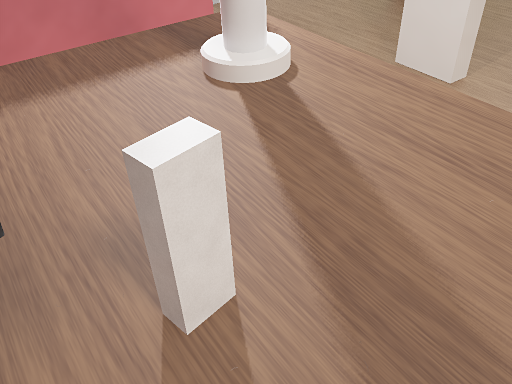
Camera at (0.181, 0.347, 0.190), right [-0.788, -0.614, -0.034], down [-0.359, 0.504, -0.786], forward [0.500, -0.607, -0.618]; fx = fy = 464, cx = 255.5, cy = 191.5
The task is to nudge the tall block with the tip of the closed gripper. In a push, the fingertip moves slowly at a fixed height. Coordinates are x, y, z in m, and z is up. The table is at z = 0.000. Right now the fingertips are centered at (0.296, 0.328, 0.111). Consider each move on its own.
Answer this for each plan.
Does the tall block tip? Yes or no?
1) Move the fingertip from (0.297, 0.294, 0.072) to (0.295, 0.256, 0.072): Yes
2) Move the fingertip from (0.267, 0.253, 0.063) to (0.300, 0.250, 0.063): Yes
